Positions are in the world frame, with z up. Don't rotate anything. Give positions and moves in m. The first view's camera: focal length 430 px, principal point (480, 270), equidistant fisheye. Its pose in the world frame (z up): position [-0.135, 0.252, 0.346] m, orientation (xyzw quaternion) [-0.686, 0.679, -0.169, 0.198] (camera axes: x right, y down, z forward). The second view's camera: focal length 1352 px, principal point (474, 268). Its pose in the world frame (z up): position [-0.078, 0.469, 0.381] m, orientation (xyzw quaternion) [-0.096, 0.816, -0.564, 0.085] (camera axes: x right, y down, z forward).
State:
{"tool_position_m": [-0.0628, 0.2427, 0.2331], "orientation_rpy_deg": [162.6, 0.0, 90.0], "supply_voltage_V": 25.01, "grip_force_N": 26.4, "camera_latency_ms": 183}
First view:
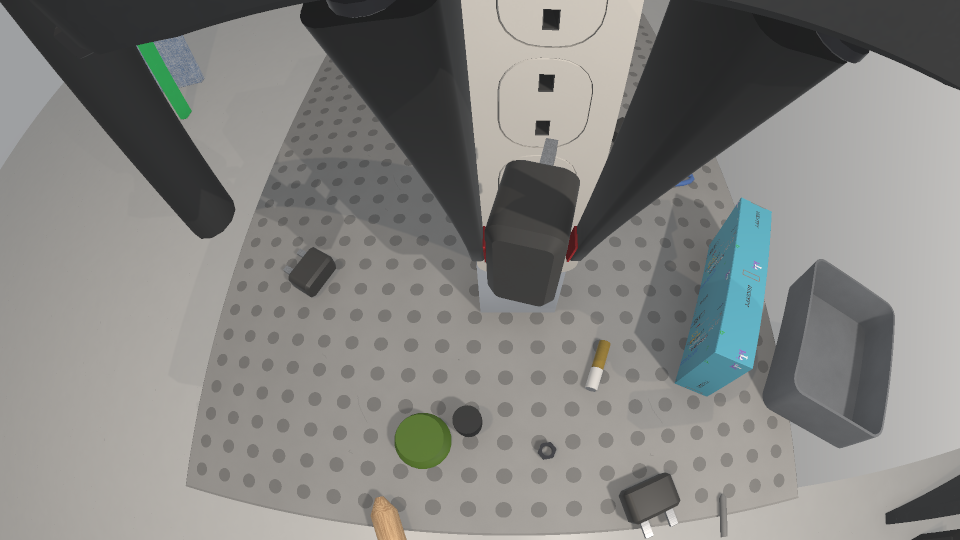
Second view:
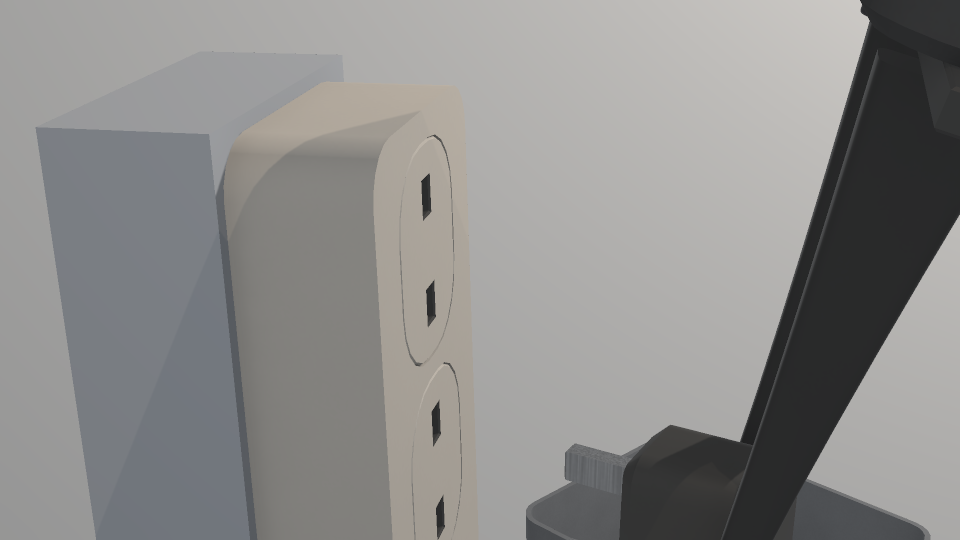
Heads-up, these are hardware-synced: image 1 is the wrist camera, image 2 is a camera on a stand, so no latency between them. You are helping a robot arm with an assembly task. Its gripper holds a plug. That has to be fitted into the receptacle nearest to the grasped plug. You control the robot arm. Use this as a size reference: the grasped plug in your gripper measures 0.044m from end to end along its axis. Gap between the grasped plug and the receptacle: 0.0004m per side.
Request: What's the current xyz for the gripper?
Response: [-0.0628, 0.2427, 0.2331]
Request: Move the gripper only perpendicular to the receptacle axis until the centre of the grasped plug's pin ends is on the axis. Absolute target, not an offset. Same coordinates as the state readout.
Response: [-0.0628, 0.2425, 0.2386]
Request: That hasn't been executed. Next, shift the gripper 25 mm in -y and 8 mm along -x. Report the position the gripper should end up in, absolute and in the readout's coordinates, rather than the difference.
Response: [-0.0708, 0.2177, 0.2331]
